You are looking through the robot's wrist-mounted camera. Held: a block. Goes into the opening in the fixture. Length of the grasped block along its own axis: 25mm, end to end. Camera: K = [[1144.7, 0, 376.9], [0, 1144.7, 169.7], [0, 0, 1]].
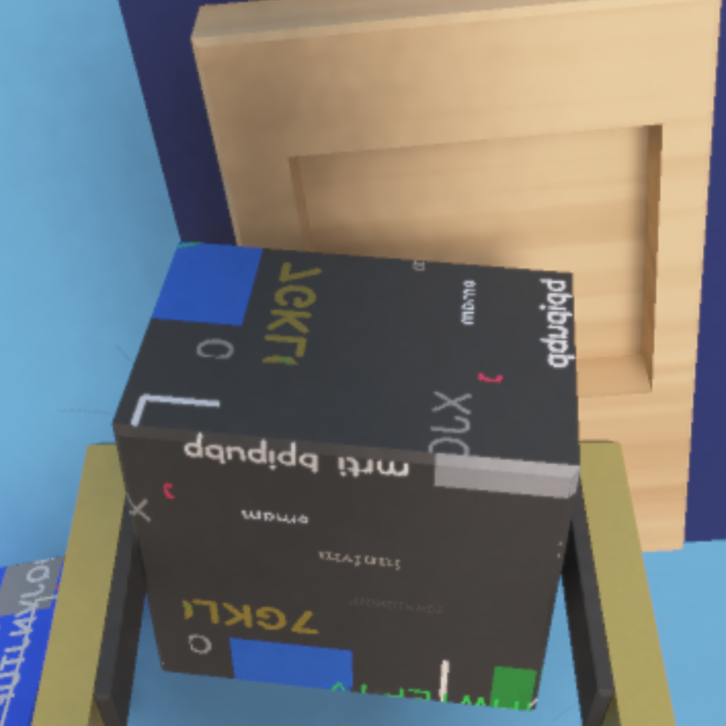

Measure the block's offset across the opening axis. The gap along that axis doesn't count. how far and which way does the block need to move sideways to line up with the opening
13 mm right
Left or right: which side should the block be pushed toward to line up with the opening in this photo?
right
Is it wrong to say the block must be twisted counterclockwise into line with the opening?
No
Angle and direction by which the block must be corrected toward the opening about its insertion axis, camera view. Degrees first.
7° counterclockwise
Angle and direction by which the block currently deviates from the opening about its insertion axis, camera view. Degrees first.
7° clockwise
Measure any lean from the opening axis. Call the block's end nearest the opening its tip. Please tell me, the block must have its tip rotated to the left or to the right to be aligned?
To the left.
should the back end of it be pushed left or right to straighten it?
right
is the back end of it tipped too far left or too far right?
left
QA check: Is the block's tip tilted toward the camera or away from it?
The tip is tilted 3° toward the camera.
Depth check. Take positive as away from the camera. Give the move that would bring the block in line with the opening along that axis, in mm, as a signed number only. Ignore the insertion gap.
-4
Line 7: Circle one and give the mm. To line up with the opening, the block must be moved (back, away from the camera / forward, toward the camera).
Forward, toward the camera, 4 mm
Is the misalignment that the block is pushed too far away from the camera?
Yes
